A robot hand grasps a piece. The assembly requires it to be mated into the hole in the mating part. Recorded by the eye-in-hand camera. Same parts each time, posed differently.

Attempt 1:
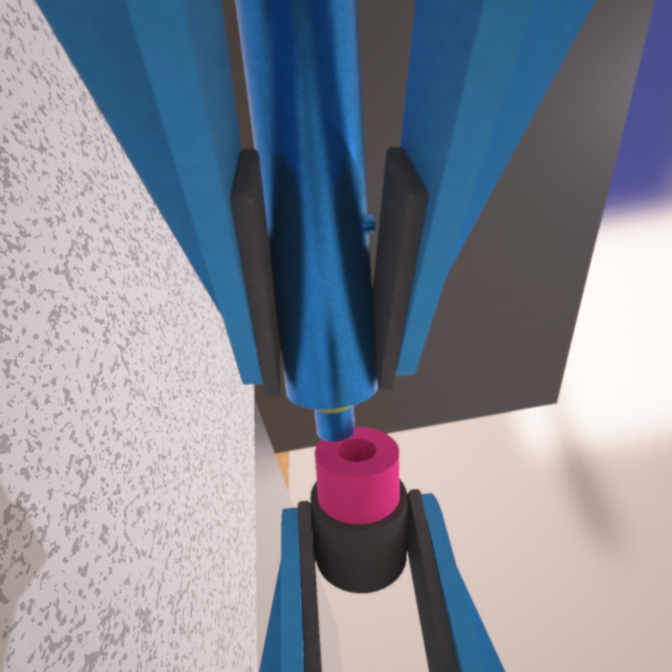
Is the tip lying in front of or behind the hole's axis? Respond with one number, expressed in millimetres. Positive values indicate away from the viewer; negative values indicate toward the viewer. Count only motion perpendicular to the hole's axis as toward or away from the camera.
-0.3

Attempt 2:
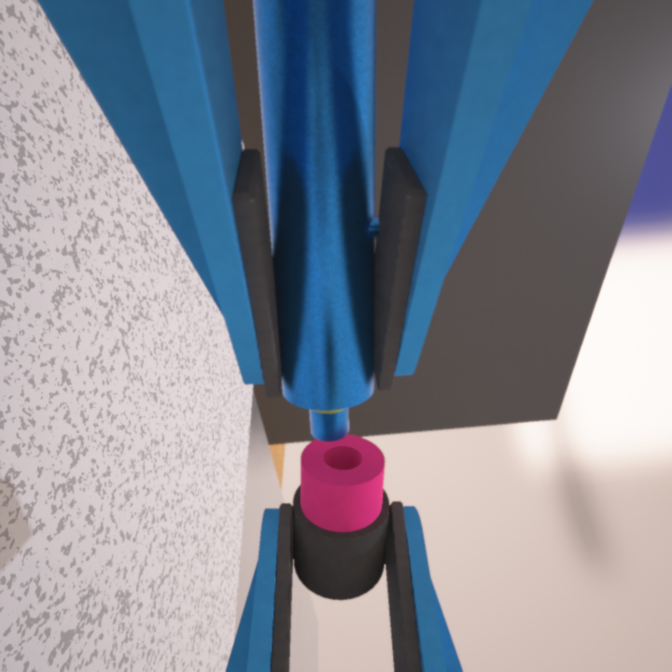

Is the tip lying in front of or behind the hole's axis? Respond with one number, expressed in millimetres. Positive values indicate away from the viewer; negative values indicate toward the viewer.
+0.2

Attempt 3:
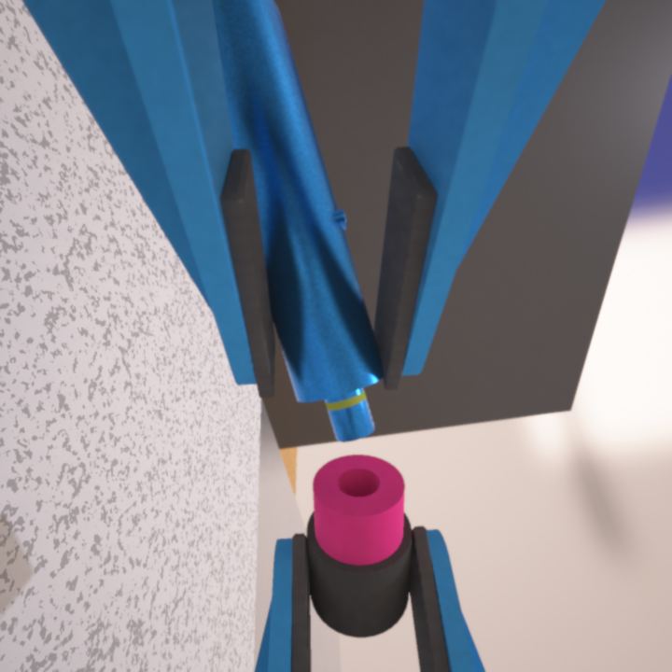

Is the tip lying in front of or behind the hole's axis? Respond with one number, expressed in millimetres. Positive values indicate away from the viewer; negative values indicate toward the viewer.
+3.4
